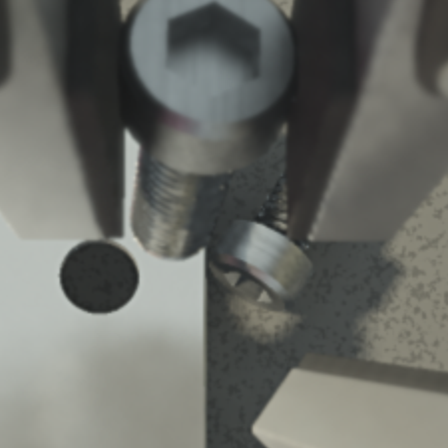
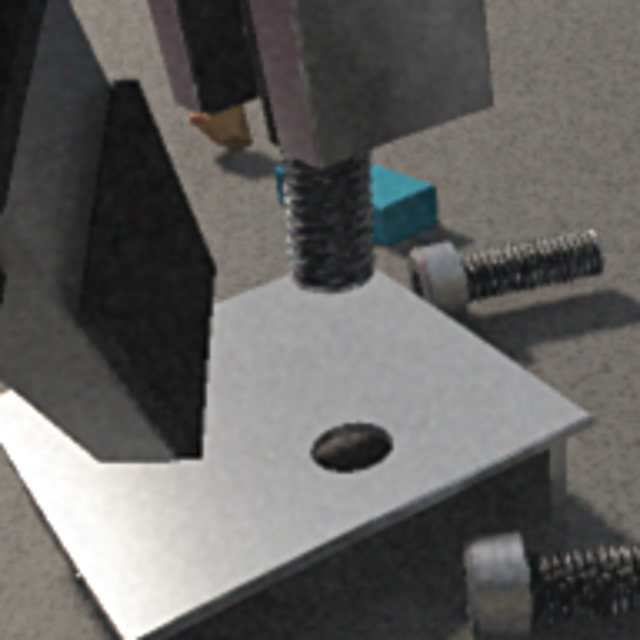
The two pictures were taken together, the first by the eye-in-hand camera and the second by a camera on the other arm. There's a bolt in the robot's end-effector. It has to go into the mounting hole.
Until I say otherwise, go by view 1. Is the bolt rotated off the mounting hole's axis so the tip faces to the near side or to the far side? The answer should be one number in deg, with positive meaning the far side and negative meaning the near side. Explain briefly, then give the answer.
If it were straight, the bolt would be seen about 21° from end-on
It's seen about 24° from end-on
Its back end leans 24 - 21 = 3° to the far side, so its tip points to the near side
So: -3
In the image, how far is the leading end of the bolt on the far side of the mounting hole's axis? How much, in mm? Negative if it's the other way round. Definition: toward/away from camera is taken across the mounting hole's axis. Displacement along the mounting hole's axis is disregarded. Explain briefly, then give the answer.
View 1: tip at (171, 223), mounting hole at (99, 275)
View 2: tip at (332, 274), mounting hole at (352, 447)
Let g be the gap along the axis, d the offset away from view 1's camera, and s the offset to the right in view 1
s ≈ 9.1 mm
In view 1 it looks 5.4 mm out along the axis: 0.3 g + 0.95 d - 0.09 s = 5.4
In view 2 it looks 20.0 mm out along the axis: 0.81 g + 0.26 d - 0.53 s = 20.0
Solving: g = 31.8 mm, d = -3.5 mm
So: -3.5
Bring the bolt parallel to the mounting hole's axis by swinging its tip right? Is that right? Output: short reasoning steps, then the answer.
Tip at (171, 223)
30 mm back along its center line: (203, 88)
If it were straight, that would be at (184, 102)
The difference has a component of 19.7 px right
At about 11.4 px/mm, that's 19.7 / 11.4 = 1.7 mm
Its back end leans asin(1.7 / 30) = 3° that way, so its tip points left
So: Yes
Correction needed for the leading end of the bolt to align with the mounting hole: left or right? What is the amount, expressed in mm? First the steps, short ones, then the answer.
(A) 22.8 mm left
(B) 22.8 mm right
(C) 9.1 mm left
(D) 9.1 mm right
Tip at (171, 223), mounting hole at (99, 275)
Gap along the axis ≈ 31.9 mm
Pushed straight in, it lands at (163, 301)
Its miss has a component of 63.6 px right
Scale that way ≈ 6.99 px/mm
Offset = 63.6 / 6.99 = 9.1 mm
So: C
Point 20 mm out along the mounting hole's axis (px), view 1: (95, 227)
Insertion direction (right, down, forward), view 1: [-0.09, 0.20, 0.97]
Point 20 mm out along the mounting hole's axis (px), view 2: (333, 322)
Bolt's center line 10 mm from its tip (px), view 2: (328, 196)
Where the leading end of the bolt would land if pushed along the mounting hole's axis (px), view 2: (363, 490)
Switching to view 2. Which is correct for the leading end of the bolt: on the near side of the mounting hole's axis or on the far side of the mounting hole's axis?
Near side
